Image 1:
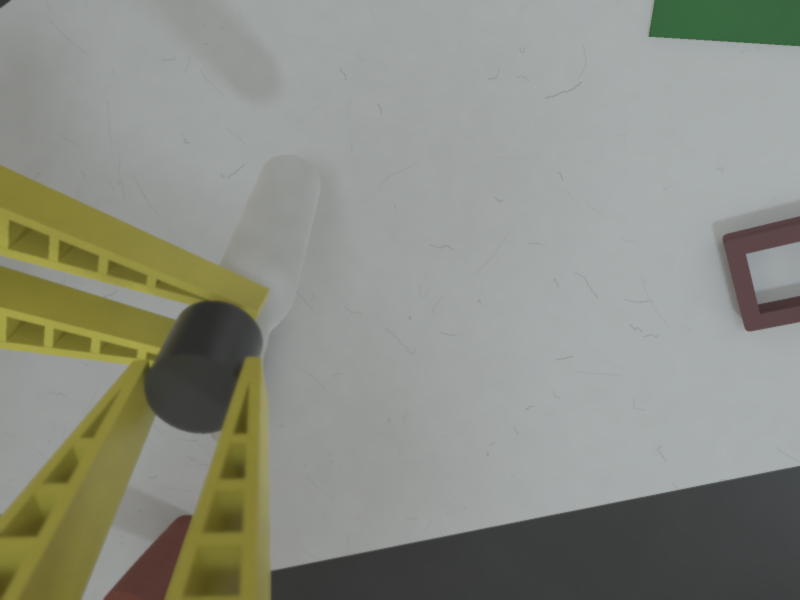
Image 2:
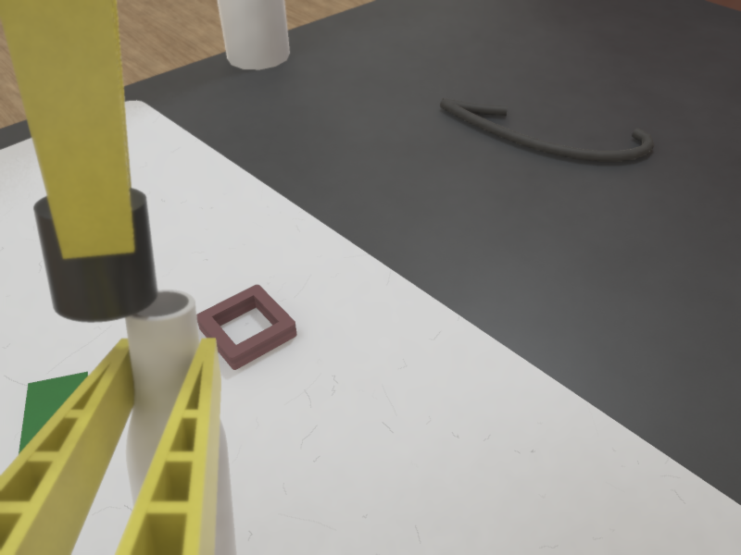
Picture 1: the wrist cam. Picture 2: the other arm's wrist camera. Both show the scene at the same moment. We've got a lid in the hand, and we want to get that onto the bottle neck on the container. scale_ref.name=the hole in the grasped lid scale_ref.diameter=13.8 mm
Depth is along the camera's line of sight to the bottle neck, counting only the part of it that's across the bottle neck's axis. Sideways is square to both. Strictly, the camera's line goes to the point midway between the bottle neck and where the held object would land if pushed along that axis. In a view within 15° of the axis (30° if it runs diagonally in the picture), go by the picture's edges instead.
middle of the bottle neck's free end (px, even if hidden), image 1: (227, 368)
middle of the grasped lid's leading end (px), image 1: (218, 337)
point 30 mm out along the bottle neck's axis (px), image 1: (195, 465)
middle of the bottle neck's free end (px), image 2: (159, 303)
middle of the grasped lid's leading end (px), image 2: (106, 298)
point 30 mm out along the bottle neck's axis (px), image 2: (141, 149)
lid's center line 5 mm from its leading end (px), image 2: (102, 274)
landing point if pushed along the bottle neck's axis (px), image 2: (108, 309)
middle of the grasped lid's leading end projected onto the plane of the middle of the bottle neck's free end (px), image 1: (220, 331)

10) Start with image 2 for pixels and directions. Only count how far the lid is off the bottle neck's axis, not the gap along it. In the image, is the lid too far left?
Yes

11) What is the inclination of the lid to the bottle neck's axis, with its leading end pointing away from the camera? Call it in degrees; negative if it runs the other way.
2

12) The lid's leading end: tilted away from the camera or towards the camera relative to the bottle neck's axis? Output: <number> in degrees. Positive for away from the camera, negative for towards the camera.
2
